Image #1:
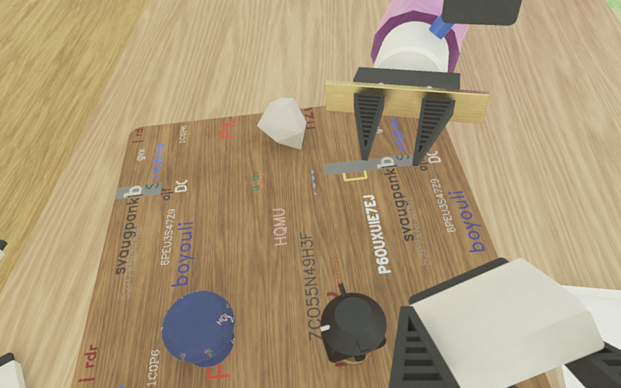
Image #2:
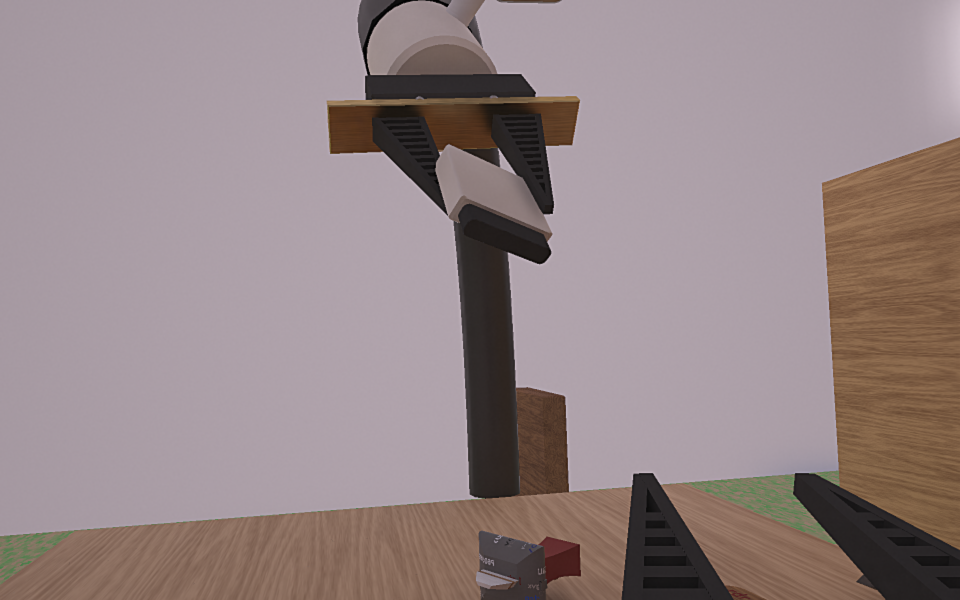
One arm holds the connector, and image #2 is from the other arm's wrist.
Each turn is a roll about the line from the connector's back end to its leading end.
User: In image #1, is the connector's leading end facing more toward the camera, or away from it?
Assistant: away

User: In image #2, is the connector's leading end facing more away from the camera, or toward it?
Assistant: toward

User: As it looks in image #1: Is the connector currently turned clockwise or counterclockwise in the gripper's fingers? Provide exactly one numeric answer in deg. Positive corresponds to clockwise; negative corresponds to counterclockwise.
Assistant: -26.1

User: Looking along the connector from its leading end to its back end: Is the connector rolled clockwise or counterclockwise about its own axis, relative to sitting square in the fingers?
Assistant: clockwise

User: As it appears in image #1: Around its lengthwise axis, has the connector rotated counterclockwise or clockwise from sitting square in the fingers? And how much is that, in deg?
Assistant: counterclockwise, 26.1°

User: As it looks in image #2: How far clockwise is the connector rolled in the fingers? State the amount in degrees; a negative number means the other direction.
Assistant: 26.1
